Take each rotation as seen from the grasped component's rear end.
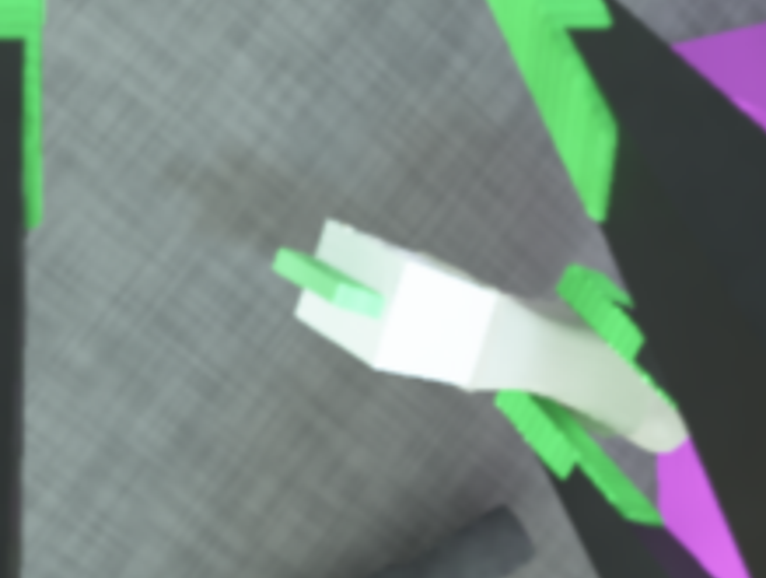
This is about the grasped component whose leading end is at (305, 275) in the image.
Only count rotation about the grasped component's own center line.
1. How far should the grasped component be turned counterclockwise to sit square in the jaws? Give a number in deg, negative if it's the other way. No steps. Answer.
15.0
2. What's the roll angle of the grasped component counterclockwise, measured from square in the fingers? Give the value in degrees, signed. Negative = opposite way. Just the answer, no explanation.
-15.0
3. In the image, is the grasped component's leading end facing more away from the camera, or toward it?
Toward
